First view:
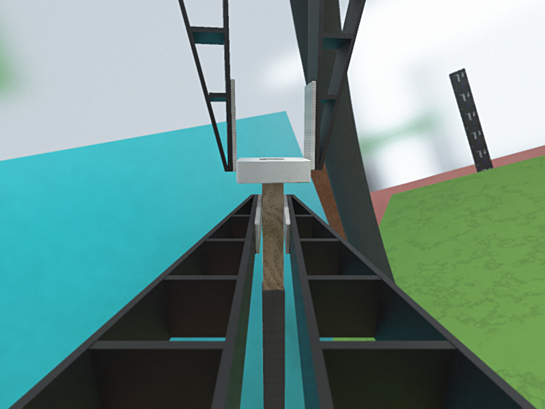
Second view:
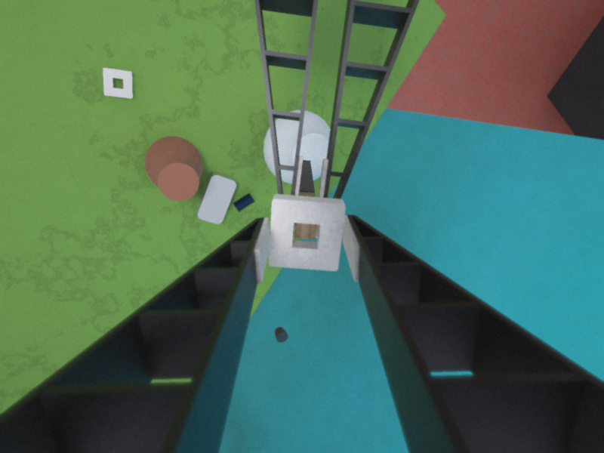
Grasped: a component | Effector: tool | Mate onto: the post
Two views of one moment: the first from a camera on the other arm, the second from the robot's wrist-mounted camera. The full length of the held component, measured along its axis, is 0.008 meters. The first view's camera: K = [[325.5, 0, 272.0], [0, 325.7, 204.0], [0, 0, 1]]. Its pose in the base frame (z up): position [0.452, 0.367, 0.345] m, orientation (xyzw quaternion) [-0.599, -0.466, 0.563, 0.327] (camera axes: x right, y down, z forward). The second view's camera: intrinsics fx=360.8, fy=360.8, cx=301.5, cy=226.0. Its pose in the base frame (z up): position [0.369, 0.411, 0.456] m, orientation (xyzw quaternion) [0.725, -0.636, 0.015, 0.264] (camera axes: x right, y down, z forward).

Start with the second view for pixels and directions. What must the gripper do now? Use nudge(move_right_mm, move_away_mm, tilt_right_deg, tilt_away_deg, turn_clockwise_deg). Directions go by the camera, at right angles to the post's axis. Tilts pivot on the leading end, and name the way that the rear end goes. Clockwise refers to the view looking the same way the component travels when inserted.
nudge(0.0, -0.1, 0, 0, 0)

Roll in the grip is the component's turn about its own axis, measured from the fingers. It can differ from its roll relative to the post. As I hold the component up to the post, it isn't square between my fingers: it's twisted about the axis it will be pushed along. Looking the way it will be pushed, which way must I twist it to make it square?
Counterclockwise

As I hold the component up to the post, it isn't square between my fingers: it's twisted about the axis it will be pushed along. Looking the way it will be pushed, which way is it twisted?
Clockwise
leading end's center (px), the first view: (272, 179)
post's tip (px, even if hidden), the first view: (272, 179)
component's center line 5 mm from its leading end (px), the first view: (272, 166)
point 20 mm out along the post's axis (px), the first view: (272, 127)
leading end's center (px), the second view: (305, 229)
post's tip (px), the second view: (305, 229)
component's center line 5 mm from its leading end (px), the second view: (305, 233)
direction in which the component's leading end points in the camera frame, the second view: [0.00, -0.32, 0.95]
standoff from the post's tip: 0 mm
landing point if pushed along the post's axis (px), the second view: (305, 229)
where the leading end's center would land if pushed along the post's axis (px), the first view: (272, 179)
